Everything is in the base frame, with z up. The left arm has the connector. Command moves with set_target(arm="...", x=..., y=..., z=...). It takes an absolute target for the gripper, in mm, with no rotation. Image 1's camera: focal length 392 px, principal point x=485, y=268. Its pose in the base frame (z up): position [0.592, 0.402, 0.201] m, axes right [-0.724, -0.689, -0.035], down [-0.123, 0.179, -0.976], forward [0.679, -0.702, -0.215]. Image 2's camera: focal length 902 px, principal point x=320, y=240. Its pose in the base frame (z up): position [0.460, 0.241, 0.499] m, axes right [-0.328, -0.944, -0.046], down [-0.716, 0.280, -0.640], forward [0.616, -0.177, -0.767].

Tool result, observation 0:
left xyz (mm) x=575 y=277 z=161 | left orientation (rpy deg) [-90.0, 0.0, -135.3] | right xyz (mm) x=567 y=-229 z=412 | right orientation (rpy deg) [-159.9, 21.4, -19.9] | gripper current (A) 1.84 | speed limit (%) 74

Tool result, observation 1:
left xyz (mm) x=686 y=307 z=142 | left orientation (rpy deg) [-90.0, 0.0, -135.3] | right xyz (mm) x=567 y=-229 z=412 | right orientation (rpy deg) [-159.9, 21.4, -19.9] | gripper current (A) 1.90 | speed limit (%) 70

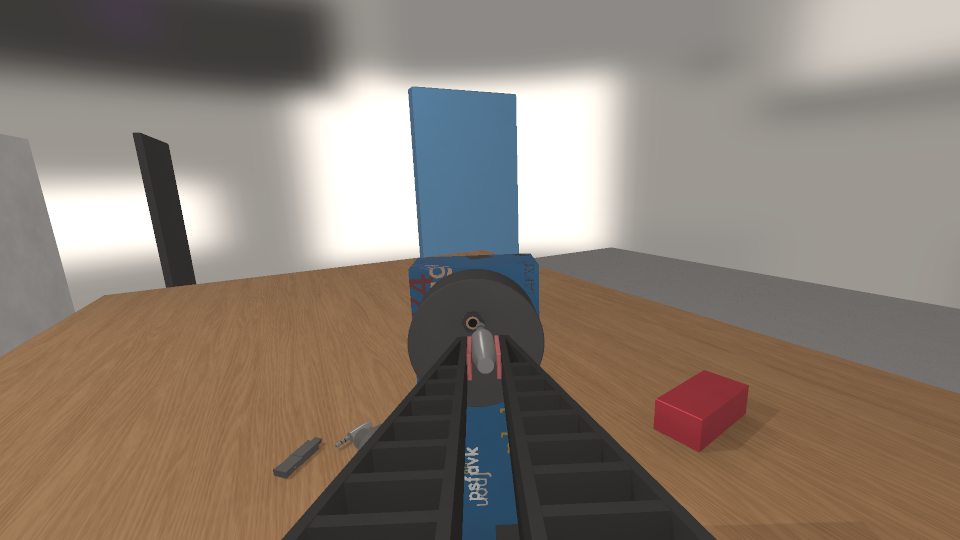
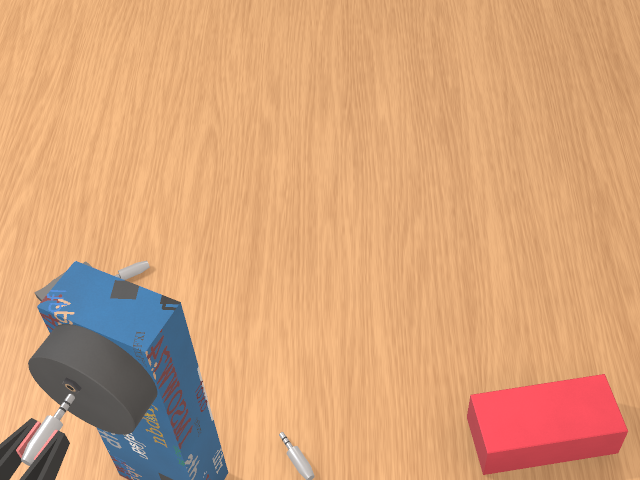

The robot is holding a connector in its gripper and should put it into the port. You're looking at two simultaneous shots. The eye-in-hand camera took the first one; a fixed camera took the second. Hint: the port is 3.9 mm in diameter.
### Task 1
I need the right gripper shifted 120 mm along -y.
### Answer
set_target(arm="right", x=567, y=-349, z=412)
